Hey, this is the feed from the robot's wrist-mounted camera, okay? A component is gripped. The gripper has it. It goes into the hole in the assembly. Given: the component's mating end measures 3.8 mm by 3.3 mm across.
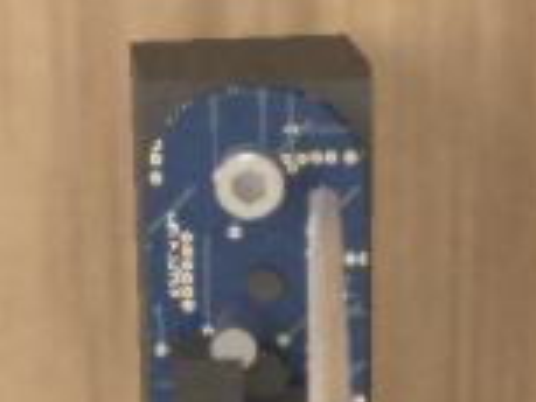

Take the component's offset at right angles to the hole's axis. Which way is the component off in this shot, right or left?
It's off to the right.

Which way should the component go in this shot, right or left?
It should go left.

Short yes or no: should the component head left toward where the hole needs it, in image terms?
Yes
